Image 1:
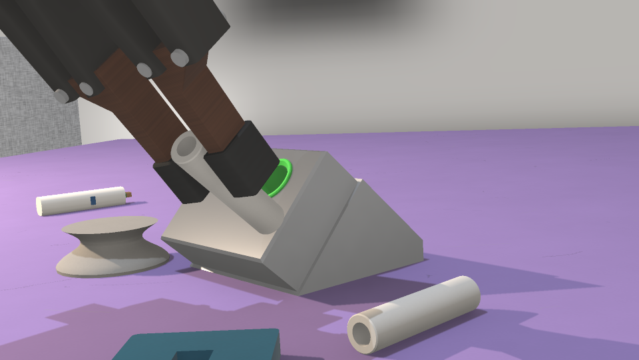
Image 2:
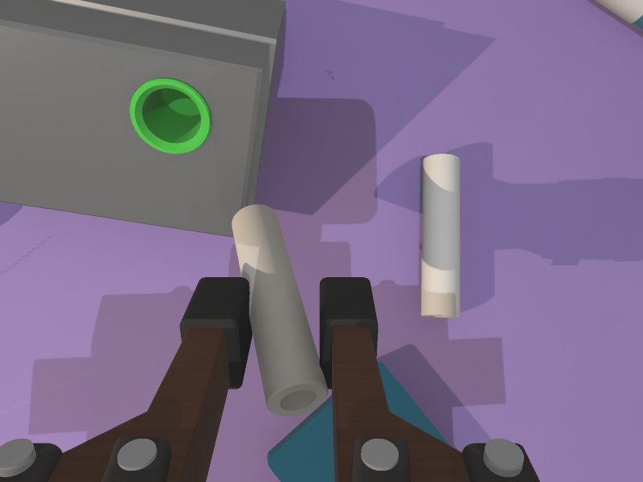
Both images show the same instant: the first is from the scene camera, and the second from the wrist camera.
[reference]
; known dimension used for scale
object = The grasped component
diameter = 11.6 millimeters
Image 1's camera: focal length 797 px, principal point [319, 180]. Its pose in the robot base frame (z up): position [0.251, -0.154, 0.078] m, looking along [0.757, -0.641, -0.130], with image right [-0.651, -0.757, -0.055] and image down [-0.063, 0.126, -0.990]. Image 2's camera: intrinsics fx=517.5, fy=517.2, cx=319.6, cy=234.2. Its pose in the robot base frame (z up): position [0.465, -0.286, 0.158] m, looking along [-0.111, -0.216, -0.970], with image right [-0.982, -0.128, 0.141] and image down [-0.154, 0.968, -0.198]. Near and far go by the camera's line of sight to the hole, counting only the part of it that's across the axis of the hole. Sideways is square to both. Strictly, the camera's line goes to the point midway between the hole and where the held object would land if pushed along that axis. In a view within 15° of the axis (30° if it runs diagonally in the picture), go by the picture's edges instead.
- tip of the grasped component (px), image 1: [269, 219]
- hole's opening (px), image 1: [271, 178]
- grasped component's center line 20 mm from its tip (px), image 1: [239, 192]
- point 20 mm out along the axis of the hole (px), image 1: [236, 146]
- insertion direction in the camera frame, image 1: [0.60, 0.57, 0.56]
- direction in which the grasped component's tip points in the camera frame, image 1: [0.44, 0.47, 0.77]
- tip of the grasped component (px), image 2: [254, 222]
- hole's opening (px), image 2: [170, 118]
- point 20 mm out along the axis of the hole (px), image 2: [147, 158]
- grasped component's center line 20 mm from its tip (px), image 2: [269, 280]
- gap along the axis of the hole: 7 mm
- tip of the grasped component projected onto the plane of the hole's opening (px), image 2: [257, 206]
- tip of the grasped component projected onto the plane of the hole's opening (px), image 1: [282, 230]
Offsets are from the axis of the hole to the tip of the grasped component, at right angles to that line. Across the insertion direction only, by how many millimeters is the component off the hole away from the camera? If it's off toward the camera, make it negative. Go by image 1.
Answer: -29 mm
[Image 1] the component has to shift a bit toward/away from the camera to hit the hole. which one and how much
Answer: away, 29 mm
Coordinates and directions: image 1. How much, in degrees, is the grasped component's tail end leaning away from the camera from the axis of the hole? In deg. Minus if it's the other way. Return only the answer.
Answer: -16.2
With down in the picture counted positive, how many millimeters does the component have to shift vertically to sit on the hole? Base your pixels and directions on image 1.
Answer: -11 mm
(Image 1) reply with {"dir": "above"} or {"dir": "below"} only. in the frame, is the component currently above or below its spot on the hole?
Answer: {"dir": "below"}
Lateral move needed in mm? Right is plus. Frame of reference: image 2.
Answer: -27 mm
